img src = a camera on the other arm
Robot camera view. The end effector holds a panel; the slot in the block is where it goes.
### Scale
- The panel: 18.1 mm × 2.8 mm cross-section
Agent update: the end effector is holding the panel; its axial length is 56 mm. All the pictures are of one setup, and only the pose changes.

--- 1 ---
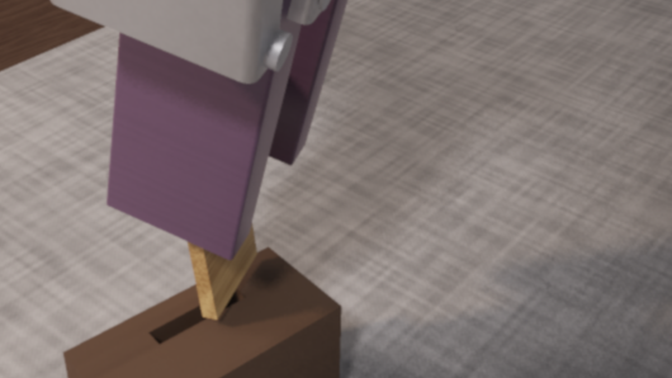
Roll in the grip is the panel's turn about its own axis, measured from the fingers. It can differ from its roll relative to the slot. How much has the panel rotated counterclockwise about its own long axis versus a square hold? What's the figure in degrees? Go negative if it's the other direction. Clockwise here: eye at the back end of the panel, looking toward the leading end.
0.0
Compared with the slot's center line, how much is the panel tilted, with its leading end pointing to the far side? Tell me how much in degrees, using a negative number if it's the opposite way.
0.5
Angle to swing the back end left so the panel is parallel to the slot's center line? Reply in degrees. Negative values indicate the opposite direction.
-5.5
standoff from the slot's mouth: 2.7 mm

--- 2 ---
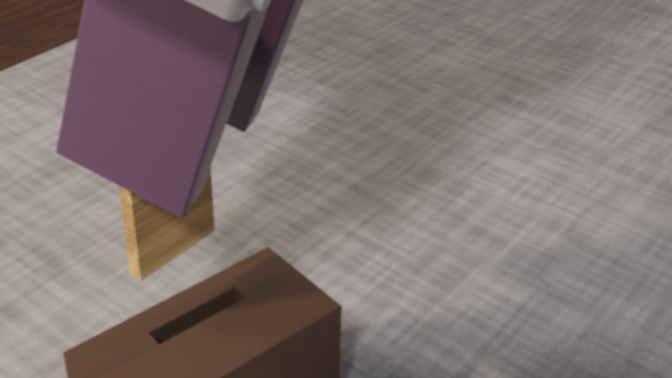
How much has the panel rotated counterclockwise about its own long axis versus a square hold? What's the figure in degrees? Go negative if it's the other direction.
-21.0
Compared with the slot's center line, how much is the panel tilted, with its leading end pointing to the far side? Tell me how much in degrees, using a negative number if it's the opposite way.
0.0
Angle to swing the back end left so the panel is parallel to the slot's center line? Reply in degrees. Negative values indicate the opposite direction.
0.0
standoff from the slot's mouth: 10.7 mm
